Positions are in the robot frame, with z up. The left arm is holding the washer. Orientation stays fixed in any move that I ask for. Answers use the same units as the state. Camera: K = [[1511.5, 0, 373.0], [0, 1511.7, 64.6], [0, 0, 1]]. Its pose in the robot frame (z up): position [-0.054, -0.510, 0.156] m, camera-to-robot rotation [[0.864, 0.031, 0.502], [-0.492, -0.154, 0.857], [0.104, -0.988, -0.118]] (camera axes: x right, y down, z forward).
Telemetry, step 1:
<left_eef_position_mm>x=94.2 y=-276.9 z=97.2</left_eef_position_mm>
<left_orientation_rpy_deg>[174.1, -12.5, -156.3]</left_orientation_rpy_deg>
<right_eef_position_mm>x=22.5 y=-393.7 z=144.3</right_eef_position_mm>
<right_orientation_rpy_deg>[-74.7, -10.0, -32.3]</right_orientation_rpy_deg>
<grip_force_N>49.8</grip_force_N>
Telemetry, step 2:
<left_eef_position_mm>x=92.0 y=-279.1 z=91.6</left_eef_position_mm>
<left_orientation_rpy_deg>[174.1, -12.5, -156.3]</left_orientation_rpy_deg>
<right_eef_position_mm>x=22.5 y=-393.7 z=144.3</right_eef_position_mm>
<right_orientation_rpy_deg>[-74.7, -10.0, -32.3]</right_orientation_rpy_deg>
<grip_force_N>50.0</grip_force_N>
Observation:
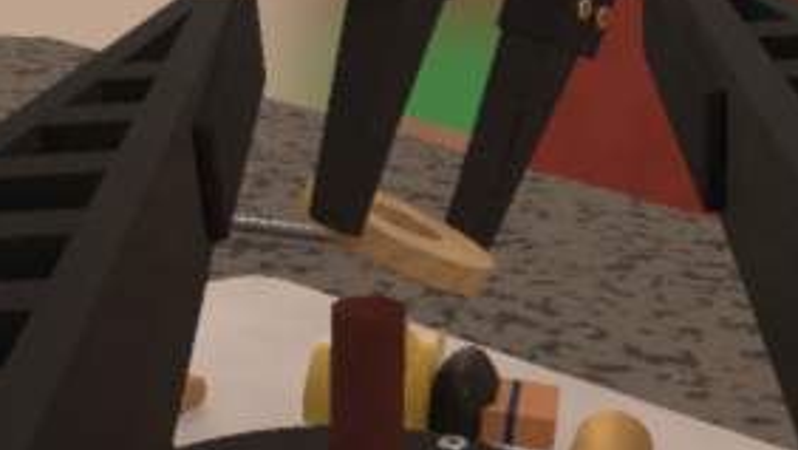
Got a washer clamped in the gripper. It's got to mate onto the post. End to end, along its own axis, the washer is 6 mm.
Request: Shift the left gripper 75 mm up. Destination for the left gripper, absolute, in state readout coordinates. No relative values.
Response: x=92.0 y=-279.1 z=166.6
